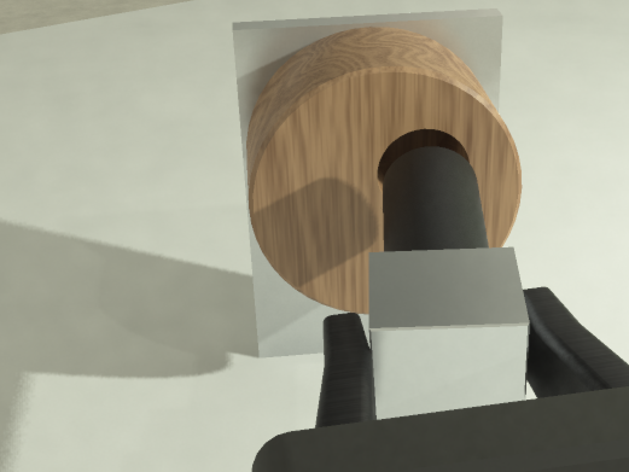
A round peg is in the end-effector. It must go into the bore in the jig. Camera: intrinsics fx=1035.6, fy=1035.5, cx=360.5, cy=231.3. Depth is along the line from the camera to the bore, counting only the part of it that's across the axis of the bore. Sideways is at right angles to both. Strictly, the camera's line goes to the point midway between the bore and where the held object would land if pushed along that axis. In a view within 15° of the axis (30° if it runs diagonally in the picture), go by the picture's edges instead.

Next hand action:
Tilt the round peg's rear end 8° right and 2° towards the camera, pivoting on its tip. Then slide it straight in.
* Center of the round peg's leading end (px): (430, 188)
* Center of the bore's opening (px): (423, 172)
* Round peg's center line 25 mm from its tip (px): (434, 229)
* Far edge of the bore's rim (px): (439, 210)
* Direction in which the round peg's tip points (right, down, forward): [0.01, -0.55, 0.84]
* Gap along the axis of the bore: 12.6 mm
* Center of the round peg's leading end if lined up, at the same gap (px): (430, 188)
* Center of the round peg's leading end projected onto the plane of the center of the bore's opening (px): (423, 172)
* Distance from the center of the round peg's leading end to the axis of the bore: 0.1 mm
